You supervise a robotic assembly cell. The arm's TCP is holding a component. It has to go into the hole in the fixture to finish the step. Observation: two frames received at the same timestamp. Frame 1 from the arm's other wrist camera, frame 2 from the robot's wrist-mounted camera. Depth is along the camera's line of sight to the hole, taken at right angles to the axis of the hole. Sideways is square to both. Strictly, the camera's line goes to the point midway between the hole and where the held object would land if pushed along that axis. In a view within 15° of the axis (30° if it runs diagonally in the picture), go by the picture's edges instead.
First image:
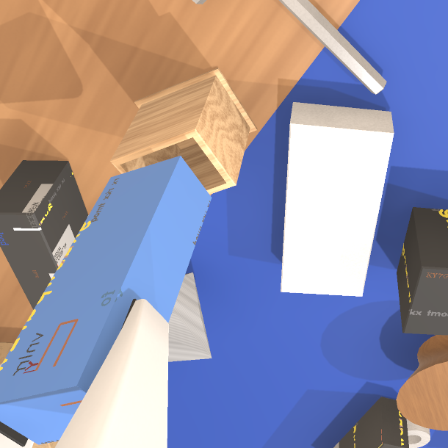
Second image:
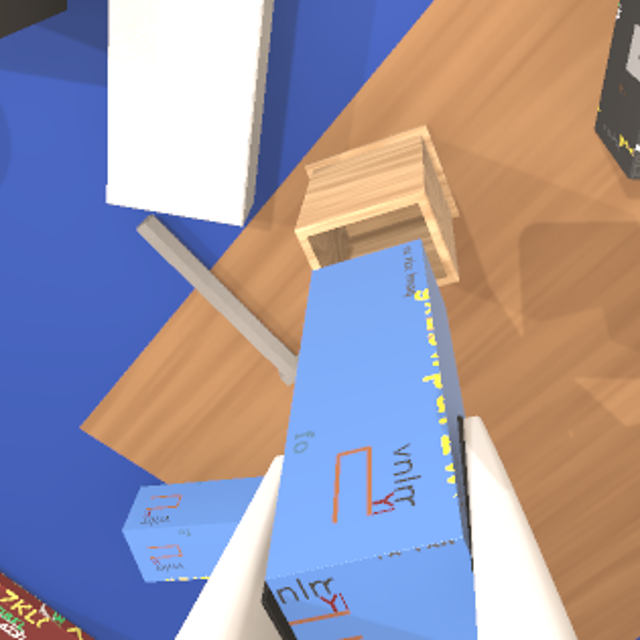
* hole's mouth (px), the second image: (376, 256)
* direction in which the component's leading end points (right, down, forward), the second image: [0.07, -0.35, 0.93]
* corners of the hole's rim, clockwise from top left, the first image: (119, 164), (192, 137), (226, 183), (157, 207)
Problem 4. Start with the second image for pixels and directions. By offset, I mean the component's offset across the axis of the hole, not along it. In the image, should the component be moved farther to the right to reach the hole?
No
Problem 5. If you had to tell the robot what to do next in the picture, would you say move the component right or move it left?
I'd say move it left.
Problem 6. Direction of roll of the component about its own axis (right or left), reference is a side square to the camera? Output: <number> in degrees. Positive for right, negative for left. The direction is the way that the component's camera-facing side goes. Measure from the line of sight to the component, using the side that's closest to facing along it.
-18
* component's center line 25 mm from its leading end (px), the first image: (136, 244)
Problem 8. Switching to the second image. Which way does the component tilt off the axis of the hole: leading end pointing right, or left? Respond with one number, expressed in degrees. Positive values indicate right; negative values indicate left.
-3
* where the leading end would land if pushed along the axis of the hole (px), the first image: (169, 168)
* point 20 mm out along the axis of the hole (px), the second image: (373, 304)
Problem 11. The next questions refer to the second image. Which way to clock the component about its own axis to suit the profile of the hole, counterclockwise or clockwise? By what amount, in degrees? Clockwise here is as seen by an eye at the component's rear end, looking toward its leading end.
2° counterclockwise
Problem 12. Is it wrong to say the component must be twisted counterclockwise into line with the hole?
No
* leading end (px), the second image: (379, 288)
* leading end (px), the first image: (162, 187)
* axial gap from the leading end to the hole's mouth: 10.1 mm
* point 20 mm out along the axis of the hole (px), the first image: (158, 213)
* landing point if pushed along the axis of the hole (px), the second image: (380, 265)
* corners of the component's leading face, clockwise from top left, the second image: (312, 270), (420, 238), (445, 306), (340, 336)
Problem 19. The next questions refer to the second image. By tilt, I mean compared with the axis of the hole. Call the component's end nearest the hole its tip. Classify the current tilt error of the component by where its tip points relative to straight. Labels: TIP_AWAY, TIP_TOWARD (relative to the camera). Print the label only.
TIP_AWAY
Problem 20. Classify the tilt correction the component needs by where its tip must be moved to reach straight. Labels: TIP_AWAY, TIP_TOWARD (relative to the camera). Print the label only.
TIP_TOWARD
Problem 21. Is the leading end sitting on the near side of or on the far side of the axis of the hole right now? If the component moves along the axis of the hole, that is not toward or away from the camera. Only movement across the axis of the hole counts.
far side
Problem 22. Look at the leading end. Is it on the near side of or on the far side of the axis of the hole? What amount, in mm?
2.4 mm to the far side
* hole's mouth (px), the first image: (174, 174)
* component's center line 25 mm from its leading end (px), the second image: (380, 357)
